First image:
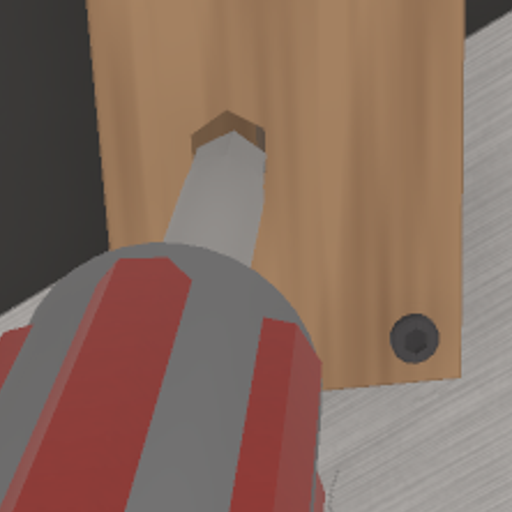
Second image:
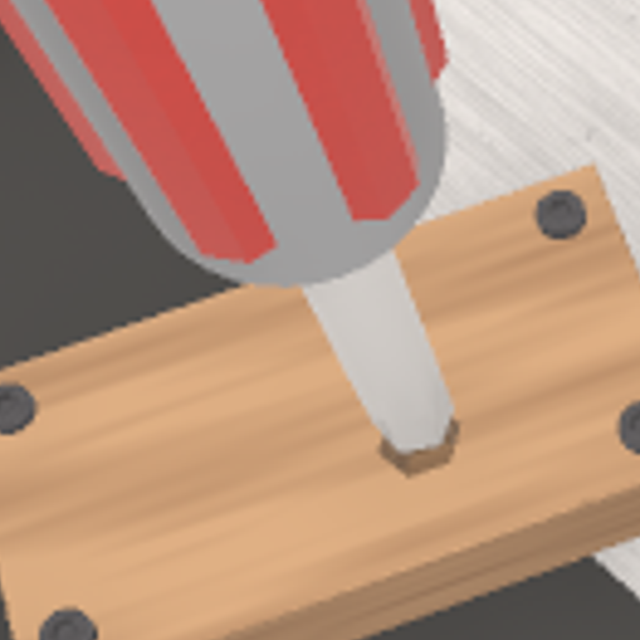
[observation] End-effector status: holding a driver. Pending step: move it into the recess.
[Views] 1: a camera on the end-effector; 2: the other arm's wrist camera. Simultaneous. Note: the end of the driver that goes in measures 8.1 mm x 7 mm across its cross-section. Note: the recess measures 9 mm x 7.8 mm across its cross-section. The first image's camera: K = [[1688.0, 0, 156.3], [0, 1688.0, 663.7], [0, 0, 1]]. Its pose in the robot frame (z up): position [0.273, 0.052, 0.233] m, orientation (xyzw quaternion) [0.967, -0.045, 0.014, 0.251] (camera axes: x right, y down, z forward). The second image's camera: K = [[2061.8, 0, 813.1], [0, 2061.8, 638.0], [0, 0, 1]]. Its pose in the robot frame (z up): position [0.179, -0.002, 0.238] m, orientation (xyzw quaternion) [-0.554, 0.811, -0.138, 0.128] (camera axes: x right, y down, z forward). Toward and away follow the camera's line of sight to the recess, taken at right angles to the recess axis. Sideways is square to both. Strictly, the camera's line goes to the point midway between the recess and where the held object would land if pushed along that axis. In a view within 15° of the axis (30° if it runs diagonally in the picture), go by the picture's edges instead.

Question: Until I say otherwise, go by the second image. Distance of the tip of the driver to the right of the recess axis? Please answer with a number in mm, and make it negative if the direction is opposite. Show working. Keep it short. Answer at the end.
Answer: Tip at (415, 418), recess at (419, 438)
Gap along the axis ≈ 4.5 mm
Pushed straight in, it lands at (425, 438)
Its miss has a component of 5.4 px to the right
Scale that way ≈ 9.85 px/mm
Offset = 5.4 / 9.85 = 0.5 mm
So: 0.5

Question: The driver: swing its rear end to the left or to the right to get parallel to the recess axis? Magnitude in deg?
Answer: 1 degree left

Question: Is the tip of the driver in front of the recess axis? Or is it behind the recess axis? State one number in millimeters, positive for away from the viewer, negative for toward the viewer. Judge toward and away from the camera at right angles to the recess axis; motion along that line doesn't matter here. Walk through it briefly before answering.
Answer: The second image: tip at (415, 418), recess at (419, 438)
The first image: tip at (230, 169), recess at (228, 153)
Let g be the gap along the axis, d the offset away from the second image's camera, and s the offset to the right in the second image
s ≈ 0.5 mm
In the second image it looks 2.0 mm out along the axis: 0.5 g + 0.86 d = 2.0
In the first image it looks -0.4 mm across the axis (right is positive): 0.98 d - 0.21 s = -0.4
Solving: g = 4.5 mm, d = -0.3 mm
So: -0.3

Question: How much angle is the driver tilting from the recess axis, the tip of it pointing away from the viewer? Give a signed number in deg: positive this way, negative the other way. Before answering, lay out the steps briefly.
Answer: If it were straight, the driver would be seen about 31° from end-on
It's seen about 21° from end-on
Its rear end leans 31 - 21 = 10° toward the viewer, so its tip points away from the viewer
So: 10

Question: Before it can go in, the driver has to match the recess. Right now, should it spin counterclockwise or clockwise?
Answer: counterclockwise

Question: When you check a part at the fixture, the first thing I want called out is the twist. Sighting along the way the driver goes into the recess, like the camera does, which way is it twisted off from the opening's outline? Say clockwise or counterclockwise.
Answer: clockwise
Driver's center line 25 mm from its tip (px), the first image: (209, 244)
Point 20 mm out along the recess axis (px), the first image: (247, 199)
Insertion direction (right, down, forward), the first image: [-0.05, -0.48, 0.87]
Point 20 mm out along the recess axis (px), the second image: (369, 340)
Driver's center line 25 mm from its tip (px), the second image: (372, 324)
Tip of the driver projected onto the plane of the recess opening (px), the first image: (226, 159)

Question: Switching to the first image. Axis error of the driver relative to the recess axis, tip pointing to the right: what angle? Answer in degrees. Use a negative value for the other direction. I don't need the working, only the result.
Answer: 9

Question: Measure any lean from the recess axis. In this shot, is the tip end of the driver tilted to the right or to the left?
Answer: It's tilted to the right.
